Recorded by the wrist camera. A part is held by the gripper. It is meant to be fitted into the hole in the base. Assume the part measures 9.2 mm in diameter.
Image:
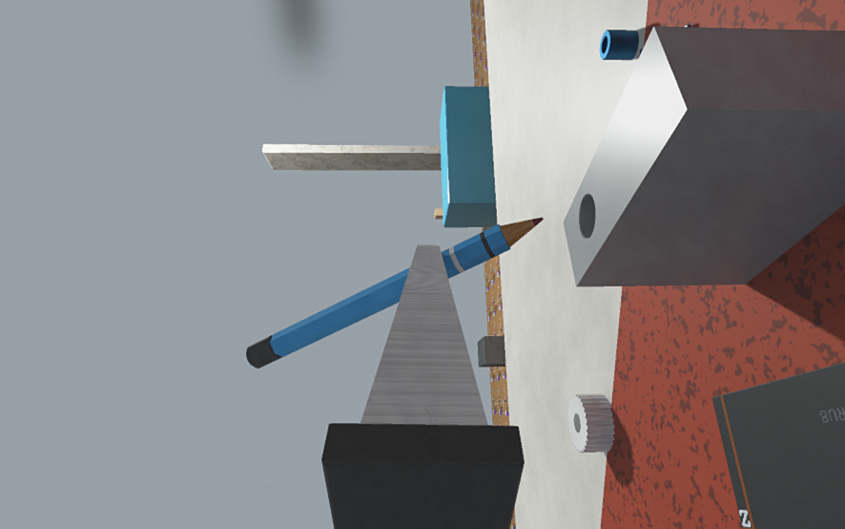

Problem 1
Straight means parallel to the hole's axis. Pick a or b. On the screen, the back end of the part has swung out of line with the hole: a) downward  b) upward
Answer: a

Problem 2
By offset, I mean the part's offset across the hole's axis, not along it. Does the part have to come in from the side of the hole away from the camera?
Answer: Yes

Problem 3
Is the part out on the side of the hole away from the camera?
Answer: Yes

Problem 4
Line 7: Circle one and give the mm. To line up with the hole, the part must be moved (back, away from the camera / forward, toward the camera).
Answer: Forward, toward the camera, 2.3 mm

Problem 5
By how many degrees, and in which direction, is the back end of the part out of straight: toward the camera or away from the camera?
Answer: 15°, away from the camera

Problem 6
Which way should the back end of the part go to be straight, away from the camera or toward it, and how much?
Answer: Toward the camera, 15 degrees.
